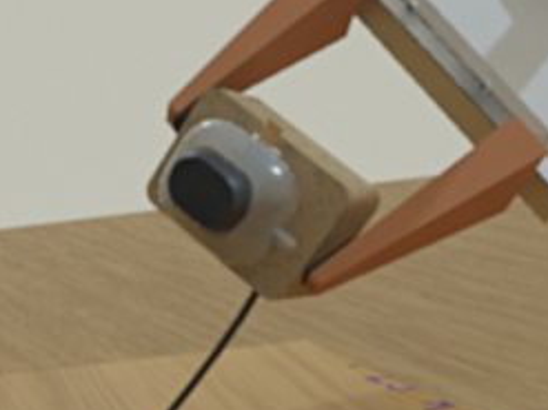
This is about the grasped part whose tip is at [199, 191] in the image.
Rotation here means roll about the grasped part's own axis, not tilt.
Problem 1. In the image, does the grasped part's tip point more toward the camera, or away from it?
Toward
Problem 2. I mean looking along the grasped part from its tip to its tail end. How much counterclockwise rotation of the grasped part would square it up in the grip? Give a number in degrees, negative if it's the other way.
-11.0
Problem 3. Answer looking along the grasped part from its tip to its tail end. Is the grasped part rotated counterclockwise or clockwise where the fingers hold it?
Counterclockwise
